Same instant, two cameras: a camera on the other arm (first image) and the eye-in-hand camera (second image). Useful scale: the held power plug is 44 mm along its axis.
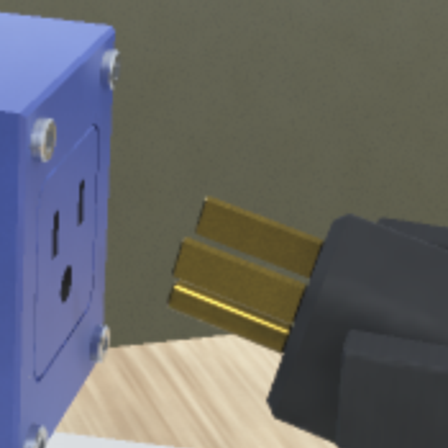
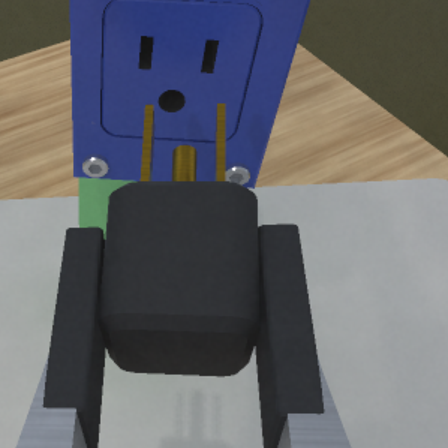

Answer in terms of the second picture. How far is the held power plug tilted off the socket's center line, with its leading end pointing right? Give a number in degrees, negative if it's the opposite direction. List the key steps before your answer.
Leading end at (184, 131)
30 mm back along its center line: (180, 274)
If it were straight, that would be at (185, 252)
The difference has a component of 5.5 px left
At about 6.04 px/mm, that's 5.5 / 6.04 = 0.9 mm
Its rear end leans asin(0.9 / 30) = 2° that way, so its leading end points right
Answer: 2
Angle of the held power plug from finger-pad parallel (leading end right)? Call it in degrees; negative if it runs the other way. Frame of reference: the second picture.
2
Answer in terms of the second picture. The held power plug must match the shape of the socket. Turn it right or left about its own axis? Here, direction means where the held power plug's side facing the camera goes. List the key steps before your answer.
Across its leading end, its midline runs from (147, 132) to (223, 131)
Matched to the socket, that would run from (147, 129) to (222, 134)
So it's rolled about 7° left
Answer: right
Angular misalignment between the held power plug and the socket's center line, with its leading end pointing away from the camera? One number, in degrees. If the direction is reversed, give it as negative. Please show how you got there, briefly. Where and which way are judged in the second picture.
Leading end at (184, 131)
30 mm back along its center line: (180, 274)
If it were straight, that would be at (185, 252)
The difference has a component of 25.7 px away from the camera
At about 3.79 px/mm, that's 25.7 / 3.79 = 6.8 mm
Its rear end leans asin(6.8 / 30) = 13° that way, so its leading end points towards the camera
Answer: -13
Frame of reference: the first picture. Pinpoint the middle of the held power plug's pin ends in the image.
(180, 261)
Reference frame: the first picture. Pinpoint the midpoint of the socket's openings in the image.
(67, 249)
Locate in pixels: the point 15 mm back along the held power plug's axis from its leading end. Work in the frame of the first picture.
(276, 299)
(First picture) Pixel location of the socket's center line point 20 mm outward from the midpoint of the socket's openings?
(195, 271)
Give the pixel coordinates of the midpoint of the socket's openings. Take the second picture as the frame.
(174, 77)
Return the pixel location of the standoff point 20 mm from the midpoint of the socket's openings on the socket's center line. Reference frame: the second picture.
(174, 141)
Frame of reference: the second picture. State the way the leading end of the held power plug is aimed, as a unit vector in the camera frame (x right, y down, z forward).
[0.08, -0.92, 0.38]
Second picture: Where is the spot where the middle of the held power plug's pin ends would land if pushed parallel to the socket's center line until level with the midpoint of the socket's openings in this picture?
(184, 76)
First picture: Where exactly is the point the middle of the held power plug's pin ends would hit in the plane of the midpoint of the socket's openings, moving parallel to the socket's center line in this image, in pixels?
(71, 242)
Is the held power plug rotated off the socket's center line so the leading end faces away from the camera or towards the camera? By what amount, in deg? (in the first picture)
6° towards
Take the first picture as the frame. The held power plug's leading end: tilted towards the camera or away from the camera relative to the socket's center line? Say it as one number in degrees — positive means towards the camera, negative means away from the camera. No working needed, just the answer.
6
